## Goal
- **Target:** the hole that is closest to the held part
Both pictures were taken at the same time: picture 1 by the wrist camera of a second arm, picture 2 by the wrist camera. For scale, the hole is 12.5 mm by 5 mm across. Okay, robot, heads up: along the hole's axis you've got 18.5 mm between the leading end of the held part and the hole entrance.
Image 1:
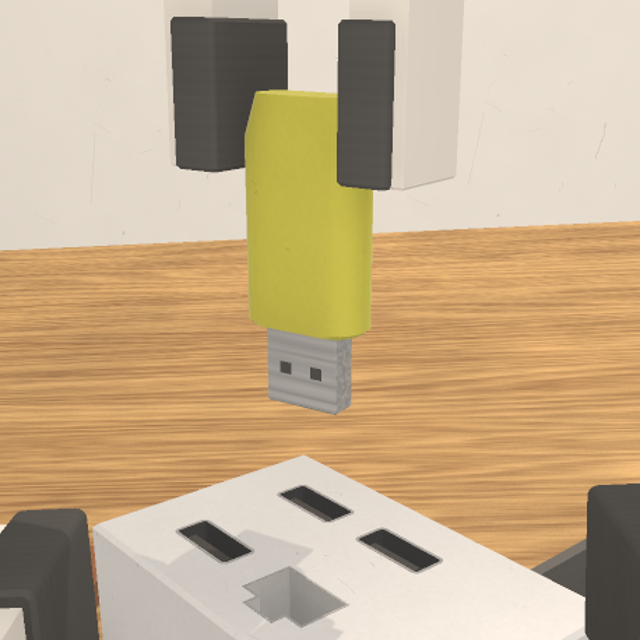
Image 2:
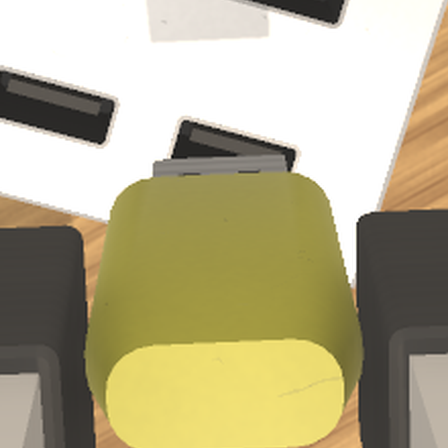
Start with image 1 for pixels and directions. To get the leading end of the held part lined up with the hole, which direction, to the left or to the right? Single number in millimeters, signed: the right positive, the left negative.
0.6

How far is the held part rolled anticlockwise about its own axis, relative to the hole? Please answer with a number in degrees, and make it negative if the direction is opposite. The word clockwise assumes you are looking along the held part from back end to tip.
18

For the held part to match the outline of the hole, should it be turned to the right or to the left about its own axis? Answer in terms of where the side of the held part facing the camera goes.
Left

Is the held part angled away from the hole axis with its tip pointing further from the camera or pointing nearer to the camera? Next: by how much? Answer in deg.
0 degrees

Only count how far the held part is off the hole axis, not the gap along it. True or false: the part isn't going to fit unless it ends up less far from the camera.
False

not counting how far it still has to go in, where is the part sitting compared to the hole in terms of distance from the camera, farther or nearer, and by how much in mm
nearer, 3.9 mm
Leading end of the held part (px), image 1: [309, 402]
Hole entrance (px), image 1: [314, 503]
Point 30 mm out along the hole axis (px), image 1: [312, 320]
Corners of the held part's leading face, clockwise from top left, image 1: [267, 399], [285, 390], [352, 406], [335, 415]
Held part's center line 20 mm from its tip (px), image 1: [309, 271]
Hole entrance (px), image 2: [233, 156]
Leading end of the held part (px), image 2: [219, 179]
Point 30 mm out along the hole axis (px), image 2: [243, 261]
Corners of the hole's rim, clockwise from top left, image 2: [182, 118], [298, 149], [284, 194], [169, 163]
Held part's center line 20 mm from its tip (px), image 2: [221, 258]
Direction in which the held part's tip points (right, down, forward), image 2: [-0.04, -0.21, 0.98]
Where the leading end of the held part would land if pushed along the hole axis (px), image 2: [216, 124]
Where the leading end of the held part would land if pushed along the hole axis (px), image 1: [311, 514]

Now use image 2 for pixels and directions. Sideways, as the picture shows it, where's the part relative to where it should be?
Too far left
